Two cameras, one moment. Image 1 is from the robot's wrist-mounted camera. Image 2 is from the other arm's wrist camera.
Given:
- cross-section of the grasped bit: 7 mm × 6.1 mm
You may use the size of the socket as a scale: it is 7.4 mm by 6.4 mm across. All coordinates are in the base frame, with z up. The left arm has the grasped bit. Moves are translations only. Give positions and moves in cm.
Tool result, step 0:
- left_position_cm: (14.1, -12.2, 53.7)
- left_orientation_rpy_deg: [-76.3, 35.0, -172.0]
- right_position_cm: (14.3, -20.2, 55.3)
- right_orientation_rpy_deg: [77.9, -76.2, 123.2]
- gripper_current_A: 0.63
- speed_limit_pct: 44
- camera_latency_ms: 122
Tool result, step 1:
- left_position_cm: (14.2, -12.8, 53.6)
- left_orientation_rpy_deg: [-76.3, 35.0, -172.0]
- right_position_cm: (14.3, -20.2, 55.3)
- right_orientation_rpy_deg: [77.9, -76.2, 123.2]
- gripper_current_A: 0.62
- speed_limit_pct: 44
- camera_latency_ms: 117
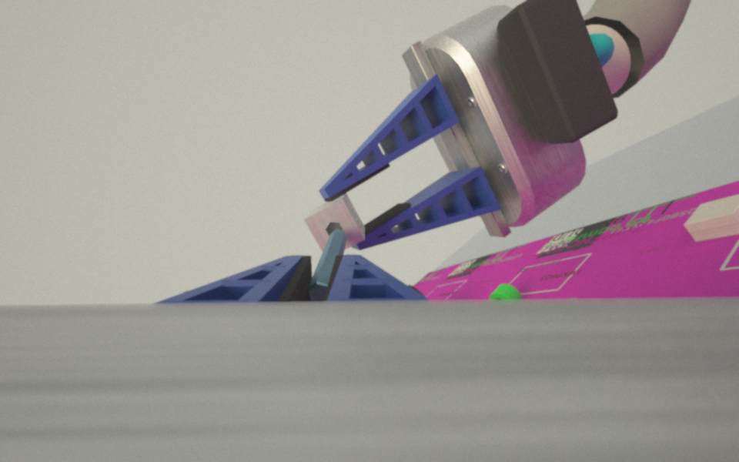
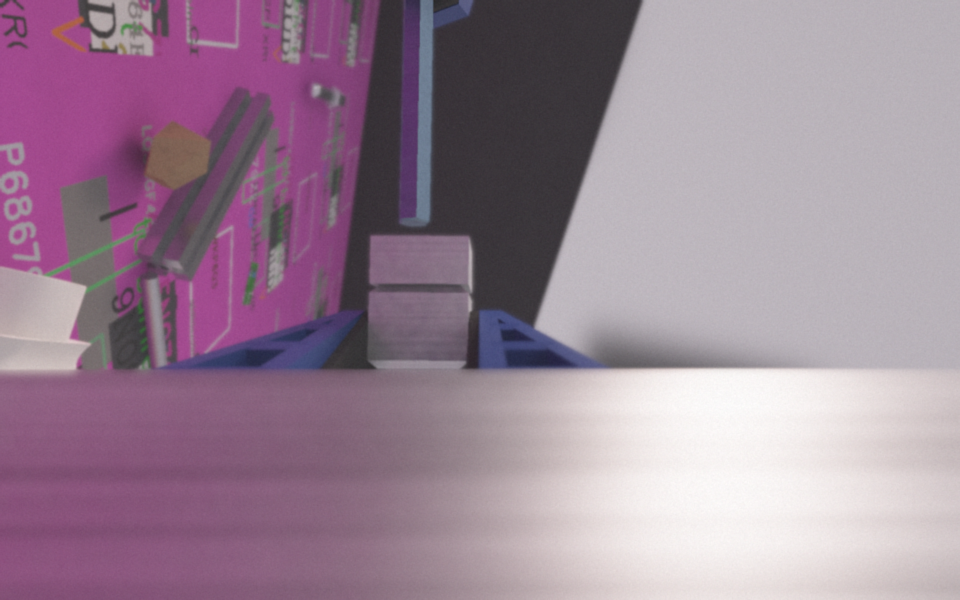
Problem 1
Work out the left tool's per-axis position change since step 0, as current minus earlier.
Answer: (0.1, -0.6, -0.1)

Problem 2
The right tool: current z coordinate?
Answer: 55.3

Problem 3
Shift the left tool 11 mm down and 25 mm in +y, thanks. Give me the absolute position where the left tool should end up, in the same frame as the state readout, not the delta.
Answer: (14.2, -10.3, 52.5)
